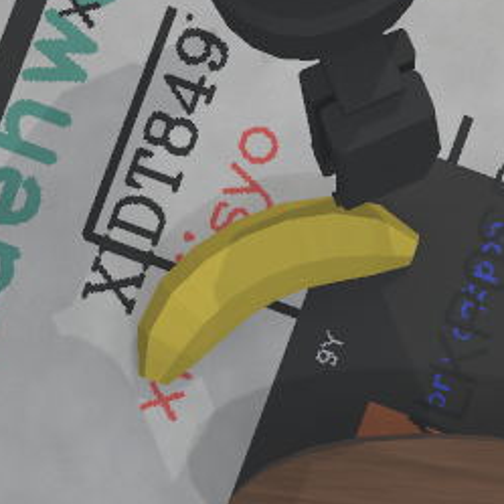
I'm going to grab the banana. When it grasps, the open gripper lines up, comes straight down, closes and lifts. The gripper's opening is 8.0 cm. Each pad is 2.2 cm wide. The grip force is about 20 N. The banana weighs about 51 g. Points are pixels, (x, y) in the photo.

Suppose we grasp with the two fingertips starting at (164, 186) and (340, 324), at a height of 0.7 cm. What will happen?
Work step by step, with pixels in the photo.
Way in: clear.
The fingers overlap it by 2.1 cm from their tips.
Width at the pads: 3.8 cm
Once gripped, the pads press on it about 5° from head-on.
Weight: about 51 g
Center of mass: (262, 272), 0.4 cm horizontally from the middle of where it's gripped
The pads can hold that.
Answer: It's held firmly, and lifts cleanly.
